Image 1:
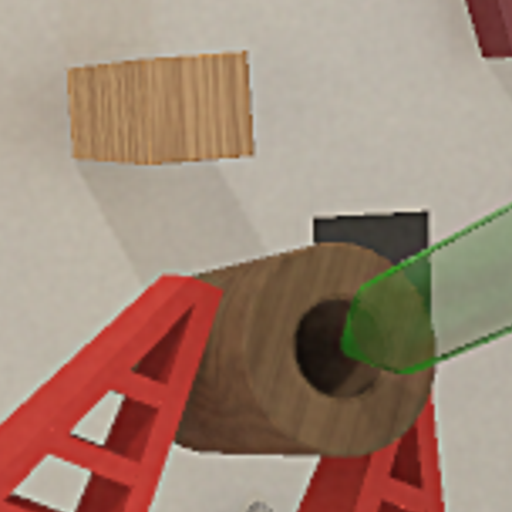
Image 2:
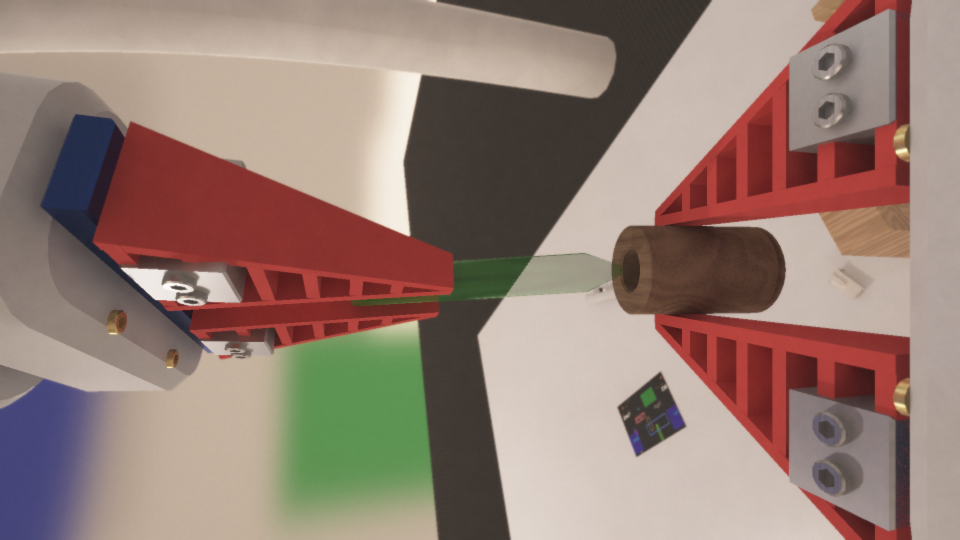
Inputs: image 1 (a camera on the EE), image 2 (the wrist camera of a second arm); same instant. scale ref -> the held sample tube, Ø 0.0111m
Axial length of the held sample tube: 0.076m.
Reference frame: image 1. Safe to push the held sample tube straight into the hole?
No. Tilt the held sample tube's back end 10° down in the image, pivoting on its leading end. Then slide it straight in.

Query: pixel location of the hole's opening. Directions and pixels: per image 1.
[342, 348]

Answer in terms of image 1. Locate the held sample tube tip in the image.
[352, 346]

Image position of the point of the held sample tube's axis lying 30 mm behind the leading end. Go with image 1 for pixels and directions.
[501, 273]

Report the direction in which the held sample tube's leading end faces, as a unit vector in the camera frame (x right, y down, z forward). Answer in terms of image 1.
[-0.22, 0.33, 0.92]

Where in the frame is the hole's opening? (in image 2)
[629, 269]

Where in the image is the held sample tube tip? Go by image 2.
[621, 270]

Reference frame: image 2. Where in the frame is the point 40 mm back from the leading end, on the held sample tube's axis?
[479, 279]

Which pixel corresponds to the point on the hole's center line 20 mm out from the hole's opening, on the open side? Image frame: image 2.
[560, 269]

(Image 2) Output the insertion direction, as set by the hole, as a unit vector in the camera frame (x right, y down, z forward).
[0.99, 0.00, 0.12]

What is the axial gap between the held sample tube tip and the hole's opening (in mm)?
2.3 mm

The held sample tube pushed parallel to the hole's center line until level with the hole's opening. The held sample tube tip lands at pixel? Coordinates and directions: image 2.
[628, 270]

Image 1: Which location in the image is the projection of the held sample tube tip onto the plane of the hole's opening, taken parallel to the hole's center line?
[342, 347]
